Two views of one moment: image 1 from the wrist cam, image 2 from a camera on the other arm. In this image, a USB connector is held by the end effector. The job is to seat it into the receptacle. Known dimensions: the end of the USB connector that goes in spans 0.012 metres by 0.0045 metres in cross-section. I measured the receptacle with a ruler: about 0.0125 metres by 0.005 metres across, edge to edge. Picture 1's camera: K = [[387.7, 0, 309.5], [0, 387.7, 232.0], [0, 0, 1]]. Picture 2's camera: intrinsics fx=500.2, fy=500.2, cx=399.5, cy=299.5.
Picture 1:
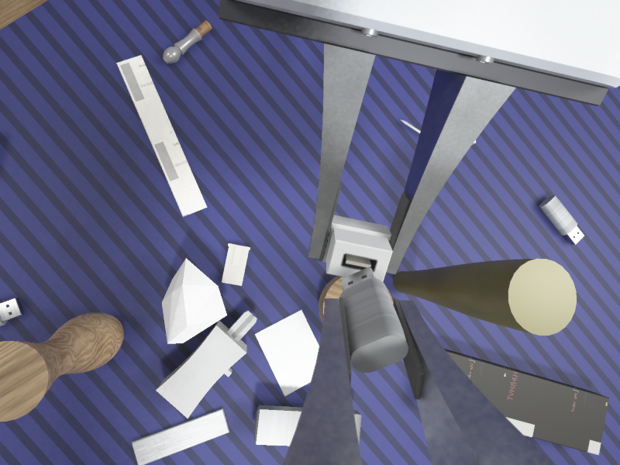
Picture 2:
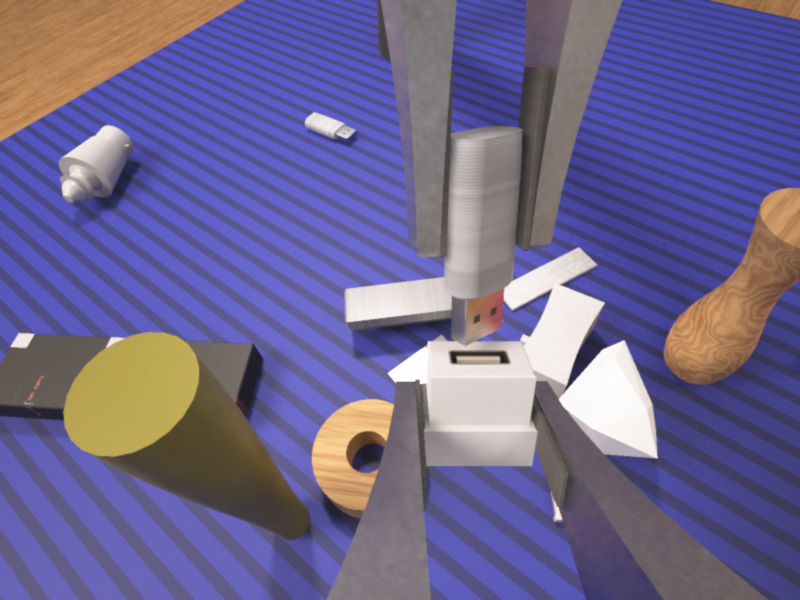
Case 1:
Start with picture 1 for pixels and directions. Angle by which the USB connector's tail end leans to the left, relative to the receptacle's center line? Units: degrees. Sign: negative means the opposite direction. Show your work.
Tip at [357, 277]
30 mm back along its center line: [371, 324]
If it were straight, that would be at [367, 325]
The difference has a component of 4.1 px to the right
At about 3.37 px/mm, that's 4.1 / 3.37 = 1.2 mm
Its tail end leans asin(1.2 / 30) = 2° that way, so its tip points to the left
=> -2
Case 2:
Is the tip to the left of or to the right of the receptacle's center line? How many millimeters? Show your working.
Tip at [357, 277], receptacle at [359, 263]
Gap along the axis ≈ 3.7 mm
Pushed straight in, it lands at [356, 272]
Its miss has a component of 4.1 px to the left
Scale that way ≈ 2.67 px/mm
Offset = 4.1 / 2.67 = 1.5 mm
=> left, 1.5 mm
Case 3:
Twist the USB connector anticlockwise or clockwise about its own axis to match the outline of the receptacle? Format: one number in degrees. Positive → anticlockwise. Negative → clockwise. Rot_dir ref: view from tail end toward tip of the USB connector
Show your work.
Across its tip, its midline runs from [343, 283] to [372, 270]
Matched to the receptacle, that would run from [342, 274] to [373, 280]
So it's rolled about 39° anticlockwise
=> -39
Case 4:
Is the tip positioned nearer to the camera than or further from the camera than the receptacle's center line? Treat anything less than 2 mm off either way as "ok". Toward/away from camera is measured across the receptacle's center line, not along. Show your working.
Picture 1: tip at [357, 277], receptacle at [359, 263]
Picture 2: tip at [476, 333], receptacle at [479, 357]
Let g be the gap along the axis, d the offset away from picture 1's camera, and s the offset to the right in picture 1
s ≈ -1.6 mm
In picture 1 it looks 5.1 mm out along the axis: 0.45 g + 0.89 d + 0.01 s = 5.1
In picture 2 it looks 5.3 mm out along the axis: 0.84 g + 0.44 d - 0.31 s = 5.3
Solving: g = 3.7 mm, d = 3.9 mm
=> further
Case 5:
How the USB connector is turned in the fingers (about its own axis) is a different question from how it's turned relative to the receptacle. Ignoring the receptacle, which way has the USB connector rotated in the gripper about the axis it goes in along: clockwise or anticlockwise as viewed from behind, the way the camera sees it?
anticlockwise
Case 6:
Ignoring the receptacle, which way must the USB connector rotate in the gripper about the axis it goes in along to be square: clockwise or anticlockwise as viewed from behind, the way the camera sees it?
clockwise
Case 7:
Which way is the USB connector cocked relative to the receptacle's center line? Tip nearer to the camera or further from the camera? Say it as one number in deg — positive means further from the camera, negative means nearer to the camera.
0
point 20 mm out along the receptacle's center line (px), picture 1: [365, 290]
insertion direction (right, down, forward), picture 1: [0.02, -0.37, 0.93]
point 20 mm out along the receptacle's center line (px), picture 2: [486, 274]
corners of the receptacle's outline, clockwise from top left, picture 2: [449, 351], [505, 351], [509, 363], [451, 363]
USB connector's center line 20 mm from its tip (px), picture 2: [480, 250]
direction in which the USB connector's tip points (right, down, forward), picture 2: [0.04, 0.88, 0.47]
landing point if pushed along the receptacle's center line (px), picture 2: [475, 347]
